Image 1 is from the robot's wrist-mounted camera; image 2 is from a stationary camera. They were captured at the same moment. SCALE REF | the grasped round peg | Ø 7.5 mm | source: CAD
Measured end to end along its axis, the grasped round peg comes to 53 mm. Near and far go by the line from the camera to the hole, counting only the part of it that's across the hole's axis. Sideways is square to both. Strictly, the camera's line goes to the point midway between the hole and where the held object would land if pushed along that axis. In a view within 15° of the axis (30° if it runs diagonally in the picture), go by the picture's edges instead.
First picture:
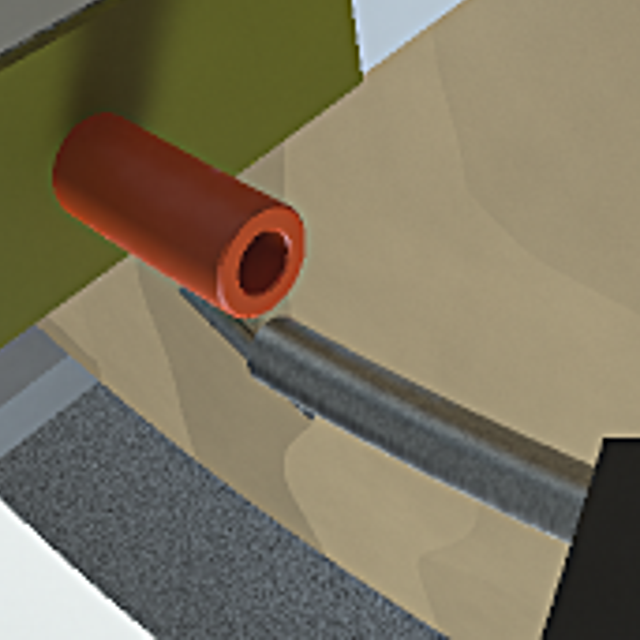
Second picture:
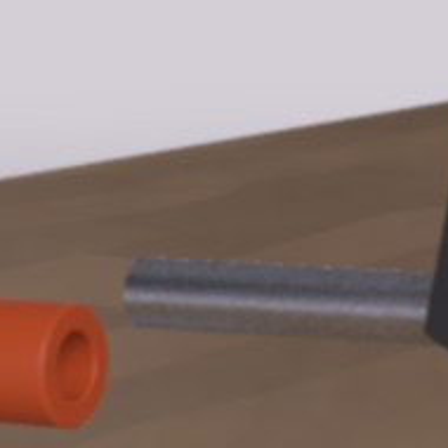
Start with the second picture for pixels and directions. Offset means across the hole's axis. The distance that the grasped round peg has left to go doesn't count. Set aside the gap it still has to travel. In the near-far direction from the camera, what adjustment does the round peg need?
Move it farther from the camera.
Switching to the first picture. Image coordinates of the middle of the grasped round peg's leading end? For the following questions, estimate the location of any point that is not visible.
(273, 348)
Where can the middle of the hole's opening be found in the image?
(264, 263)
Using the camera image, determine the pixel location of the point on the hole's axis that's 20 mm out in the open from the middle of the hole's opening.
(411, 338)
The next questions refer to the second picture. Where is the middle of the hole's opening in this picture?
(76, 366)
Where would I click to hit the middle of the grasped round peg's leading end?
(141, 292)
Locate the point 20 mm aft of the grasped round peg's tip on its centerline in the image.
(308, 302)
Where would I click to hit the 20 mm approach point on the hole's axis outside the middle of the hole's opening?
(236, 378)
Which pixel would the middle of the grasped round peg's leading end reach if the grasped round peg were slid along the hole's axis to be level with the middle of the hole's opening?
(70, 288)
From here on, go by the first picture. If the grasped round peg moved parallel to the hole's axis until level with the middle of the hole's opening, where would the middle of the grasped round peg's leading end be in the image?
(210, 311)
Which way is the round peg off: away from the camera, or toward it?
toward
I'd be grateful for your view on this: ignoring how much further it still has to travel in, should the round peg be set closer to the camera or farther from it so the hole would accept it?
farther
